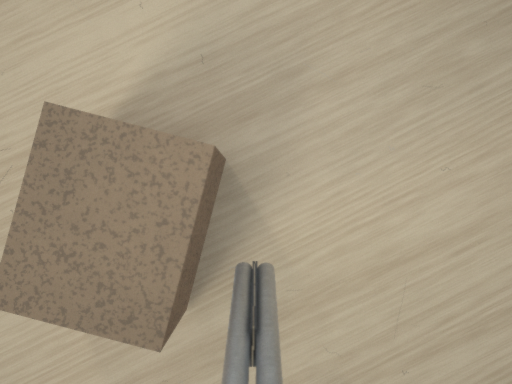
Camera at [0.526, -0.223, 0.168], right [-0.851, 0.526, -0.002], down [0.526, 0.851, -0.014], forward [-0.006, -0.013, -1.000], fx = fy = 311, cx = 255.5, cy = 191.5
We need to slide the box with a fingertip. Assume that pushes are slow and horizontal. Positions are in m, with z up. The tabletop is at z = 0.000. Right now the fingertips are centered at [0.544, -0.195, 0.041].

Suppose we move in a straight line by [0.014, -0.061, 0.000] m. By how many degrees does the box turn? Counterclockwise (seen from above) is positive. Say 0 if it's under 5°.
31
